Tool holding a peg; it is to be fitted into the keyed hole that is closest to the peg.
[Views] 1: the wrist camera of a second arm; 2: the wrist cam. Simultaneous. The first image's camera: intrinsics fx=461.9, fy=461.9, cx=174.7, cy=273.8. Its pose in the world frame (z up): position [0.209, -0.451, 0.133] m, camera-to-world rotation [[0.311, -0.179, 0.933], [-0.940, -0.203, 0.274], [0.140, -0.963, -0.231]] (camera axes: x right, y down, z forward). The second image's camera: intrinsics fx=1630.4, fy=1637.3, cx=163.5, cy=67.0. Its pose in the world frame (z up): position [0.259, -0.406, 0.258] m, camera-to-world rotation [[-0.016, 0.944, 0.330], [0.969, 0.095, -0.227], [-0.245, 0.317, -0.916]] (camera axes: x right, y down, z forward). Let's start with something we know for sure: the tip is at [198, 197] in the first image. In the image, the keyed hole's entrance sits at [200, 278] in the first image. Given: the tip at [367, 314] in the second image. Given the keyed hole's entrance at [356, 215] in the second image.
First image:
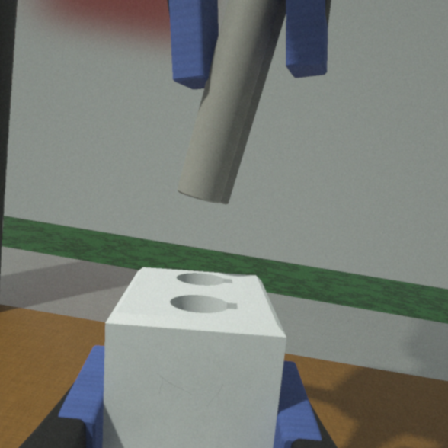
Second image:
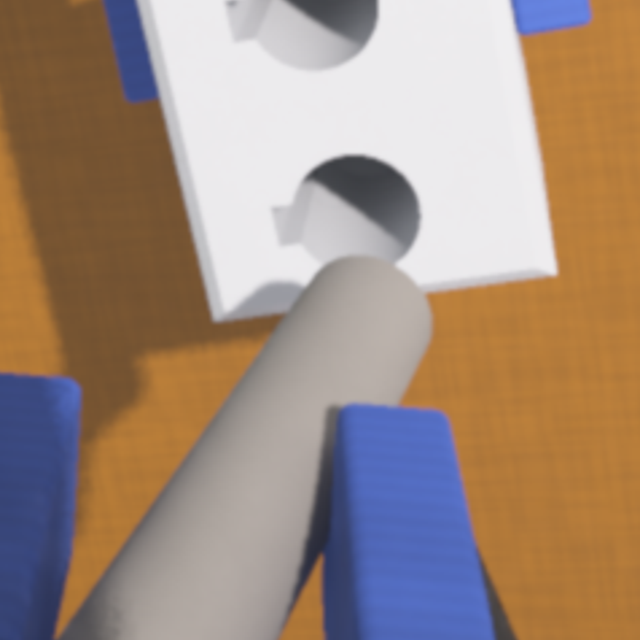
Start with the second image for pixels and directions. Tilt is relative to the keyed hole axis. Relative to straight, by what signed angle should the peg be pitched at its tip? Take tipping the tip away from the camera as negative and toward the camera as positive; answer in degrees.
-3°
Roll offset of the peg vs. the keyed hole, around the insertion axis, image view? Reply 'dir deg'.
ccw 12
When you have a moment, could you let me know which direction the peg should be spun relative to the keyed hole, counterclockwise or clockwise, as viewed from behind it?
Clockwise
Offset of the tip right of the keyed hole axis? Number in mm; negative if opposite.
2.4
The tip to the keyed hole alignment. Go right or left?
Left
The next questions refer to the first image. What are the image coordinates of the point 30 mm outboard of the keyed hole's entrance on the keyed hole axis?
[209, 165]
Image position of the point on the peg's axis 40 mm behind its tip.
[244, 35]
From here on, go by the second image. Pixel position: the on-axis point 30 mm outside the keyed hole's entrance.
[335, 347]
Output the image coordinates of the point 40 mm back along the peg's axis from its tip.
[215, 566]
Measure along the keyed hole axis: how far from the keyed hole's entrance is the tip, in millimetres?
21.9 mm
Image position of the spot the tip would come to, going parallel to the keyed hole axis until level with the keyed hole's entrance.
[379, 221]
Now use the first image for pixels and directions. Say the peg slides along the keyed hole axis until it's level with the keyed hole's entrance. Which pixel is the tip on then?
[192, 277]
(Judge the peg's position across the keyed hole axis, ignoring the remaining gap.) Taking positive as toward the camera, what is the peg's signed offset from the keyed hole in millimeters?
-1.1 mm
